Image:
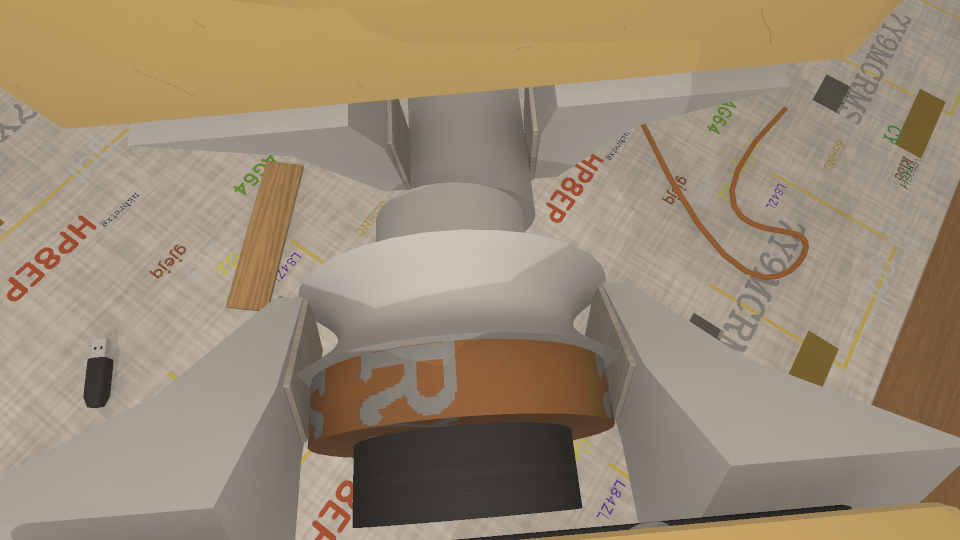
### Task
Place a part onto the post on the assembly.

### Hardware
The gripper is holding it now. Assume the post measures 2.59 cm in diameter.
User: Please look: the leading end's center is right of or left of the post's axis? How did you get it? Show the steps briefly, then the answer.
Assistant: Leading end at (450, 221), post at (473, 221)
Gap along the axis ≈ 0.1 mm
Pushed straight on, it lands at (450, 221)
Its miss has a component of 23.6 px left
Scale that way ≈ 4.79 px/mm
Offset = 23.6 / 4.79 = 4.9 mm
Final answer: Left
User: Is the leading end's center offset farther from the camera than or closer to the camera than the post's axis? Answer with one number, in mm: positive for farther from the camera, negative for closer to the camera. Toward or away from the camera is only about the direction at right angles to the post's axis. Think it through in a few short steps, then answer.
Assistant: Leading end at (450, 221), post at (473, 221)
Gap along the axis ≈ 0.1 mm
Pushed straight on, it lands at (450, 221)
Its miss has a component of 1.5 px closer to the camera
Scale that way ≈ 2.36 px/mm
Offset = 1.5 / 2.36 = 0.6 mm
Final answer: -0.6
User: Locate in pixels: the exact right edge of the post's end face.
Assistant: (535, 216)
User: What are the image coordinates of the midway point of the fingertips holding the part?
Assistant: (456, 316)
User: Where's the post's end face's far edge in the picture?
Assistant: (474, 248)
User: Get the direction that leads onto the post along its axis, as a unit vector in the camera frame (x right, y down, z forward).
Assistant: [-0.08, -0.91, 0.41]
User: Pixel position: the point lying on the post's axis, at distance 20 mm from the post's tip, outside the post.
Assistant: (481, 310)
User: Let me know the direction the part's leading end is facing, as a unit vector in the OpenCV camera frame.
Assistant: [-0.08, -0.91, 0.41]
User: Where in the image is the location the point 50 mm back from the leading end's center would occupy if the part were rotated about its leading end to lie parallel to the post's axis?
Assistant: (466, 478)
